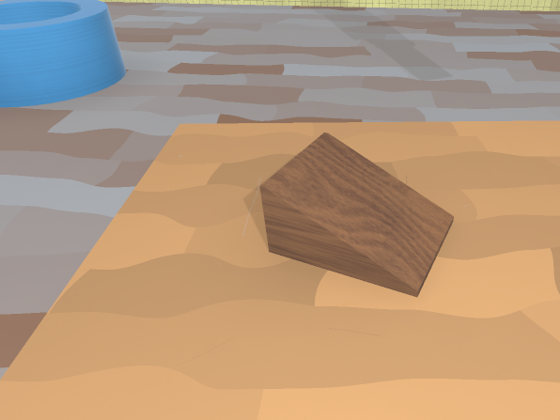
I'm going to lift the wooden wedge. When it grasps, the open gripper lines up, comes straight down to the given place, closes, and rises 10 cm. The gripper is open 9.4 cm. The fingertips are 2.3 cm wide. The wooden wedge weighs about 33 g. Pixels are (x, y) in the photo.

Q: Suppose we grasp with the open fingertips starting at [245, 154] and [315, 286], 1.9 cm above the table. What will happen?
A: It slips out as the fingers close.
